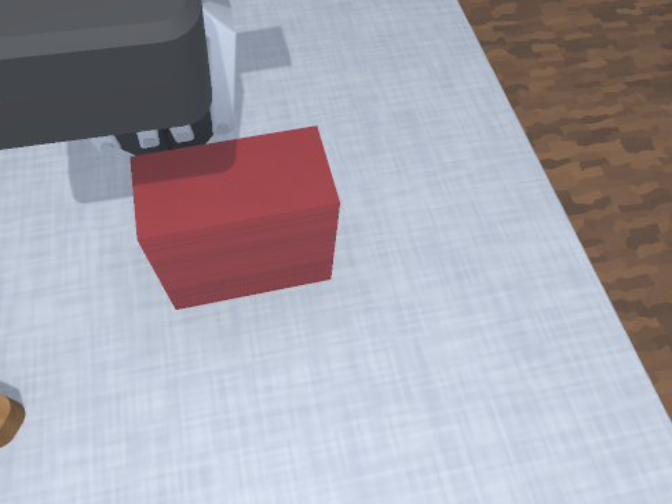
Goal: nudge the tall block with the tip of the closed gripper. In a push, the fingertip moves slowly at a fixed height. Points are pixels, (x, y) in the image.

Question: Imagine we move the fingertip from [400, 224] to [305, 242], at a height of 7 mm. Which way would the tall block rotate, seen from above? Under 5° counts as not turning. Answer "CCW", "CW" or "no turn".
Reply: no turn
